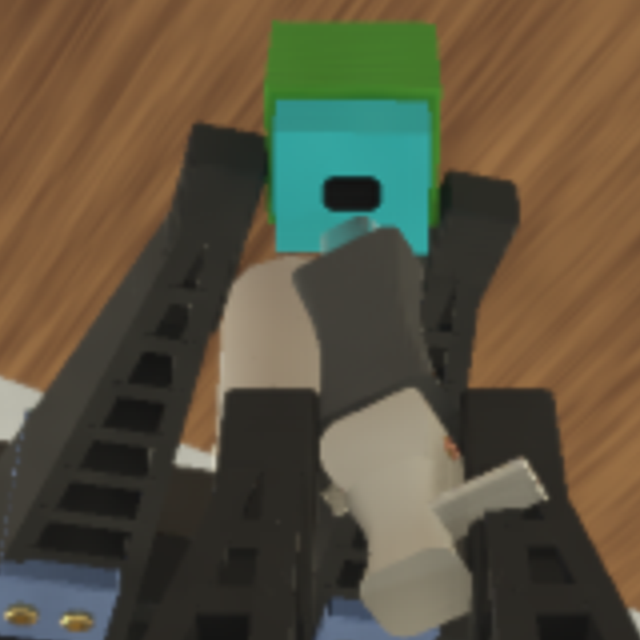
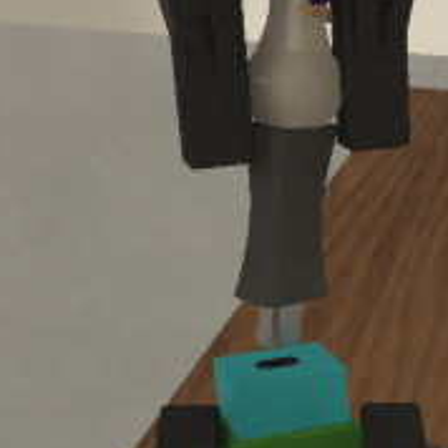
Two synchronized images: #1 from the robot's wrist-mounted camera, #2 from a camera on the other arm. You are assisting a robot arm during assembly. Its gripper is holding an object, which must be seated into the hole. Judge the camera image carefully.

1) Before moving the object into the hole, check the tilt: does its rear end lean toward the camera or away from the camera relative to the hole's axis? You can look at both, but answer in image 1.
away
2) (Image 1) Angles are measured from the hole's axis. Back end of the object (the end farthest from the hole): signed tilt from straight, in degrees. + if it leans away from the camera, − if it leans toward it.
4°
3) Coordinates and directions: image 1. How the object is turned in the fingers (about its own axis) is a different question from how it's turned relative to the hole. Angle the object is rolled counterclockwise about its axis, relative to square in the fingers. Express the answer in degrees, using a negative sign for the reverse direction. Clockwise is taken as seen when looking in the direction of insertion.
+27
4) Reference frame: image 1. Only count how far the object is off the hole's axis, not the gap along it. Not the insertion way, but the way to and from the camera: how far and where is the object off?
3 mm too far from the camera
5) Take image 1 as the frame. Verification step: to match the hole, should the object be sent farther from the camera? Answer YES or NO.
NO
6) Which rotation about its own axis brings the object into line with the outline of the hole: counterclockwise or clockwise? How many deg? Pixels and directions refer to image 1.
clockwise, 27°
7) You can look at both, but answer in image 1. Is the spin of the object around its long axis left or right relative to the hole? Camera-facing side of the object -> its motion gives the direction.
left
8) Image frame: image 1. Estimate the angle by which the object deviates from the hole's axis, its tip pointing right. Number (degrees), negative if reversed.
-7
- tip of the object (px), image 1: (350, 236)
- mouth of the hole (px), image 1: (351, 194)
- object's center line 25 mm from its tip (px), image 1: (377, 374)
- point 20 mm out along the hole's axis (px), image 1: (349, 284)
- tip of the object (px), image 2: (279, 343)
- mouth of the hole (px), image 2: (277, 362)
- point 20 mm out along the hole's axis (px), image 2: (266, 237)
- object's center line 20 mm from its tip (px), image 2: (286, 214)
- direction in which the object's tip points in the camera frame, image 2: [-0.06, 0.95, 0.30]
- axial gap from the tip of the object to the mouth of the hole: 4 mm
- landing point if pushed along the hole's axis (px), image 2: (281, 368)
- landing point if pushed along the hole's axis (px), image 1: (350, 218)
